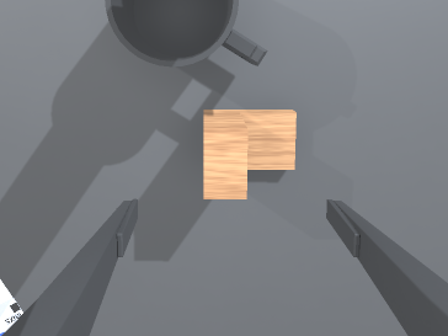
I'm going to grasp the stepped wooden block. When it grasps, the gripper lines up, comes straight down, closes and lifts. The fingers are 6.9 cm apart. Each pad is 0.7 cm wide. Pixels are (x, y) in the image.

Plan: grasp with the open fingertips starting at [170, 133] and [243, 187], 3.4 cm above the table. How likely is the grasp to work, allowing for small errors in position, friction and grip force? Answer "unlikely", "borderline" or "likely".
borderline
